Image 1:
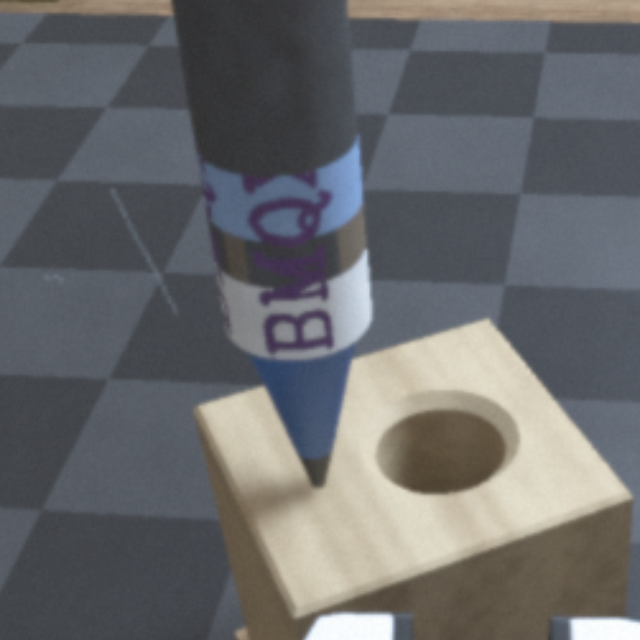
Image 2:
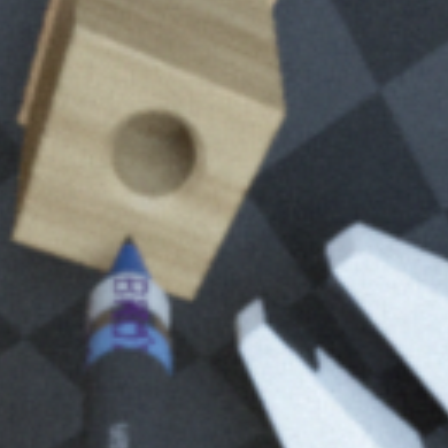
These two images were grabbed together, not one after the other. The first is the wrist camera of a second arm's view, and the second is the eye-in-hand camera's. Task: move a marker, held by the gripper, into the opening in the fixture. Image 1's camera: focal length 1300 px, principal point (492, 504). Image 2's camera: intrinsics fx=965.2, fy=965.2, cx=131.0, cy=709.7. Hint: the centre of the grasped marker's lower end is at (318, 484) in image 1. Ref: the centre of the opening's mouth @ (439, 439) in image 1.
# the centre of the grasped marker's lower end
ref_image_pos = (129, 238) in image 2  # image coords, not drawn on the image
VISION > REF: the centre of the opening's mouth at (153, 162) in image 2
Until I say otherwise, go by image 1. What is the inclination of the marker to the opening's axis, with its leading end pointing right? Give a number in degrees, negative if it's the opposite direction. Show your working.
Leading end at (318, 484)
30 mm back along its center line: (290, 253)
If it were straight, that would be at (281, 256)
The difference has a component of 9.7 px right
At about 10.4 px/mm, that's 9.7 / 10.4 = 0.9 mm
Its rear end leans asin(0.9 / 30) = 2° that way, so its leading end points left
Final answer: -2
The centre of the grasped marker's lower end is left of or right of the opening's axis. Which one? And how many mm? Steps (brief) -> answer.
Leading end at (318, 484), opening at (439, 439)
Gap along the axis ≈ 0.2 mm
Pushed straight in, it lands at (319, 485)
Its miss has a component of 125.3 px left
Scale that way ≈ 8.75 px/mm
Offset = 125.3 / 8.75 = 14.3 mm
Final answer: Left, 14.3 mm
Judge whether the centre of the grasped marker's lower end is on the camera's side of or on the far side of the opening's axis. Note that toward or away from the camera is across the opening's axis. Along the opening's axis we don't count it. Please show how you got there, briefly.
Image 1: leading end at (318, 484), opening at (439, 439)
Image 2: leading end at (129, 238), opening at (153, 162)
Let g be the gap along the axis, d the offset away from image 1's camera, and s the offset to the right in image 1
s ≈ -14.3 mm
In image 1 it looks -4.0 mm out along the axis: 0.76 g + 0.65 d + 0.04 s = -4.0
In image 2 it looks 12.7 mm out along the axis: 0.5 g - 0.54 d - 0.67 s = 12.7
Solving: g = 0.2 mm, d = -5.6 mm
Final answer: Camera's side
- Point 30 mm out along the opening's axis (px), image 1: (422, 214)
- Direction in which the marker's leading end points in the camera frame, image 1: [0.00, 0.74, 0.67]
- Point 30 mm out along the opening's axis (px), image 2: (154, 268)
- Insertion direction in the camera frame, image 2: [0.01, -0.86, 0.50]
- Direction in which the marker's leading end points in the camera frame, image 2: [0.01, -0.85, 0.53]
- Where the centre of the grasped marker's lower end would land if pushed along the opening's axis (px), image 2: (129, 237)
